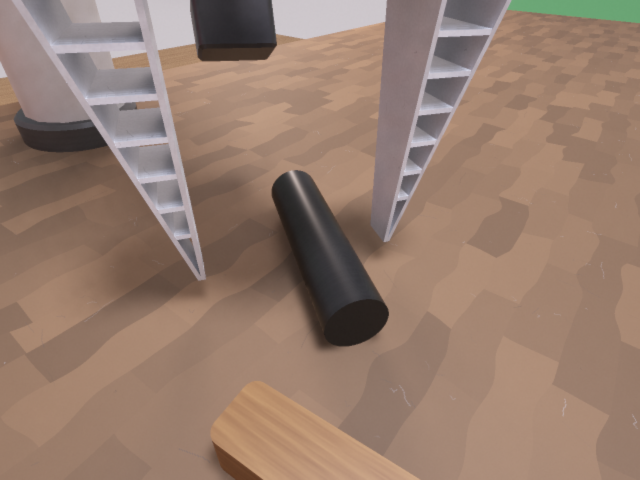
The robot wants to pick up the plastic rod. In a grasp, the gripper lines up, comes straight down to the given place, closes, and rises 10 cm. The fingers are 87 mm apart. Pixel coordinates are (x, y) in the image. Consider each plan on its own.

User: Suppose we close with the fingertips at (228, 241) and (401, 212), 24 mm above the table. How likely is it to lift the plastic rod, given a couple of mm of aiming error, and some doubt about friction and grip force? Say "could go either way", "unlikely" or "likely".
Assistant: unlikely

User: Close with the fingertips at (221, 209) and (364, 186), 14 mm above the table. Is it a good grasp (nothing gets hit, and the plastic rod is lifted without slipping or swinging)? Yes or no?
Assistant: Yes

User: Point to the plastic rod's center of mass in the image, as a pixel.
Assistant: (318, 243)

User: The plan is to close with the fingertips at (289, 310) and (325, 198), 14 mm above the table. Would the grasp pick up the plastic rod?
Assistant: No

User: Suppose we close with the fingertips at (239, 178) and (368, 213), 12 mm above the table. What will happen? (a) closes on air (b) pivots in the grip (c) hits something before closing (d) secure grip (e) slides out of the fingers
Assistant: e

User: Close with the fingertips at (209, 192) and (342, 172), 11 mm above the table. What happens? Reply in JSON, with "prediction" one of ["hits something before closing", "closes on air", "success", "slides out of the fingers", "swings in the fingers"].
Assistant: {"prediction": "closes on air"}

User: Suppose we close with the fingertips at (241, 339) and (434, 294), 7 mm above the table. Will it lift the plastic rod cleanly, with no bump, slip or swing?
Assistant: Yes.

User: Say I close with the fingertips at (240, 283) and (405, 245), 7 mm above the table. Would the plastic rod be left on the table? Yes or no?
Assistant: No

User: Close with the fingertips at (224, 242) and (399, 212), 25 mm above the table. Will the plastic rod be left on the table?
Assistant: Yes
